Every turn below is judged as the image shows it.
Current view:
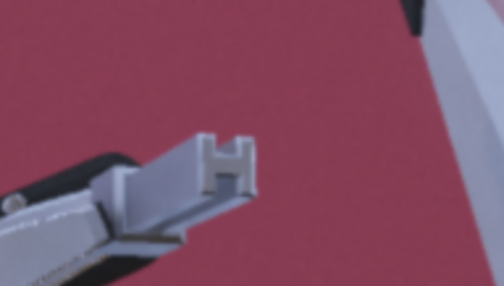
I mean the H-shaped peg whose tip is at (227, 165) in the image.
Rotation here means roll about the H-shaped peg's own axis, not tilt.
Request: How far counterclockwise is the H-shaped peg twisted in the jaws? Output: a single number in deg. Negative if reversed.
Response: -25
